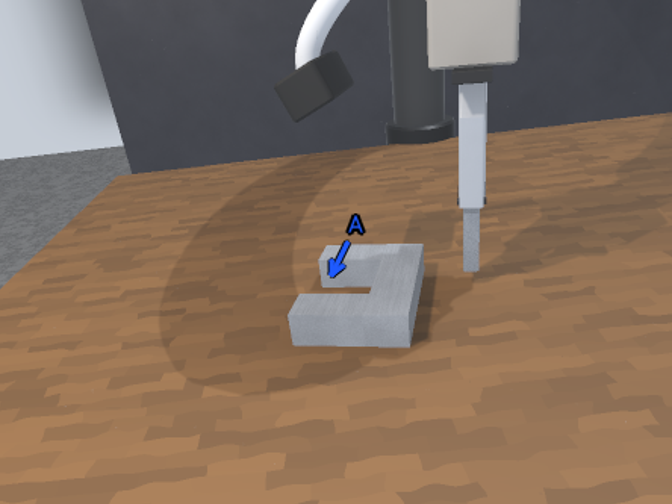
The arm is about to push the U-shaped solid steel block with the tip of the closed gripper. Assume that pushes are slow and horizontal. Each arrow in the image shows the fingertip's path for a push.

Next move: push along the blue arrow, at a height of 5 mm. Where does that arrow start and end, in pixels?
From (347, 243) to (331, 274)

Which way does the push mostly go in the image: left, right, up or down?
down

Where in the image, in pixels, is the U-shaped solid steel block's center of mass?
(372, 290)

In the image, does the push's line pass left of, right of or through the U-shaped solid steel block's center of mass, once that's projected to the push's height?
Left of it

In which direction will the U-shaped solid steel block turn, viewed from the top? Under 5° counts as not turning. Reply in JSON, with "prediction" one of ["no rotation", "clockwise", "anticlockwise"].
{"prediction": "anticlockwise"}
